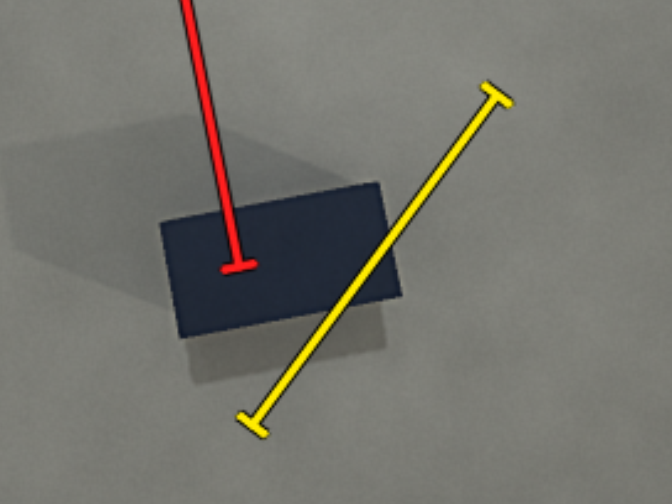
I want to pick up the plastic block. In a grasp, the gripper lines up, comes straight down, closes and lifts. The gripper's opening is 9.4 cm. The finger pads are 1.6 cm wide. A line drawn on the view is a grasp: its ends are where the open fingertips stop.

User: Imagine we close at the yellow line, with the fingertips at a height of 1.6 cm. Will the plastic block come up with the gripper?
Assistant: No
